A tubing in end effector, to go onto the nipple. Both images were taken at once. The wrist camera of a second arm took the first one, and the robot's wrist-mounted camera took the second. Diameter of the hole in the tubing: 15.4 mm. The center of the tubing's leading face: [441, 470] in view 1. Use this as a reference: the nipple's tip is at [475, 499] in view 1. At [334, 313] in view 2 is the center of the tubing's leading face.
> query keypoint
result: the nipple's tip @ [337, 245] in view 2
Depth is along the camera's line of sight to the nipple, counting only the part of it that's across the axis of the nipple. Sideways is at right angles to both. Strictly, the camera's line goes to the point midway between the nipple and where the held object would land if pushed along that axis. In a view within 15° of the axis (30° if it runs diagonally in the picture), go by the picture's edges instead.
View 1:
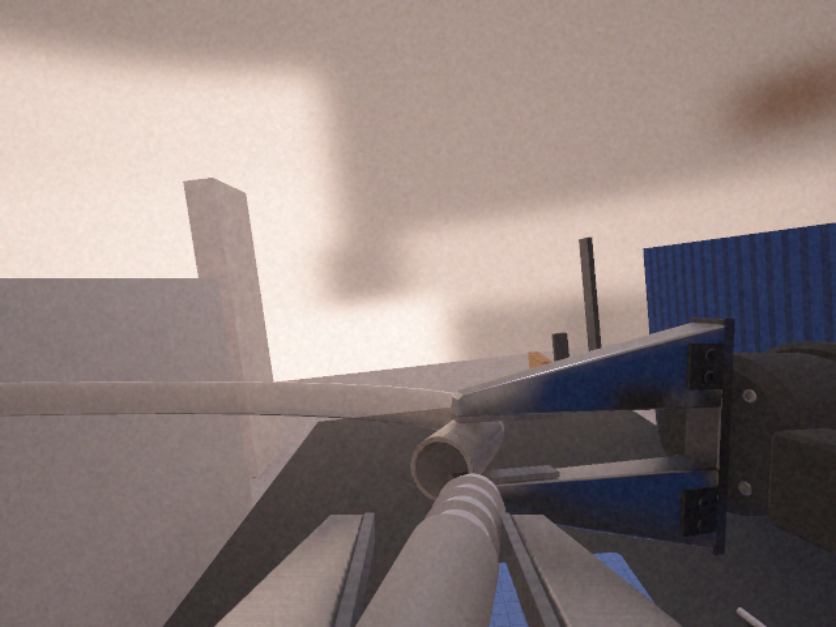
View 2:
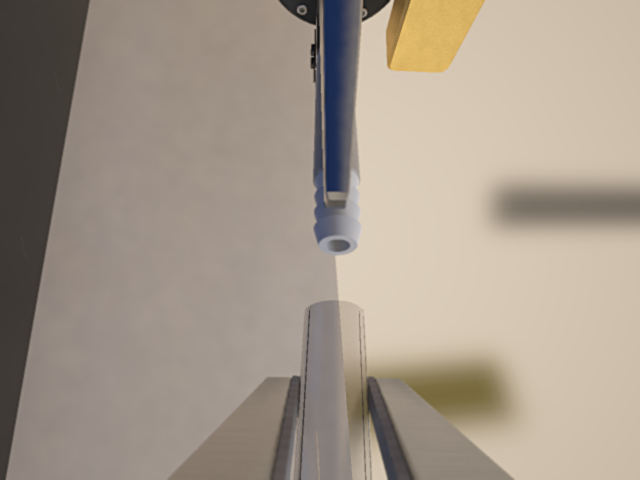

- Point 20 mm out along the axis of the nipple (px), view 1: [486, 469]
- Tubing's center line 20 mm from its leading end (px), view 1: [460, 450]
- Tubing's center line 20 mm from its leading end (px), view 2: [333, 382]
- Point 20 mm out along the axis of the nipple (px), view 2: [339, 310]
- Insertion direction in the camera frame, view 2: [0.01, -0.85, 0.52]
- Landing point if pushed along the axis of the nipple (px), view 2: [333, 264]
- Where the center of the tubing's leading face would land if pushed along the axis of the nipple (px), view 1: [424, 494]
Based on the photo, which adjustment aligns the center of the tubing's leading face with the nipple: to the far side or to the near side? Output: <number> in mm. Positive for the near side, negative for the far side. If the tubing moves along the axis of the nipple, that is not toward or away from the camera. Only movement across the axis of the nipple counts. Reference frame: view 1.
5.7
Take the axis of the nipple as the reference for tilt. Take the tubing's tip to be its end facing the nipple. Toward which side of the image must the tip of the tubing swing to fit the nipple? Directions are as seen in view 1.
Right
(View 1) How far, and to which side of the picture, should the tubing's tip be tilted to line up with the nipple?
5° to the right
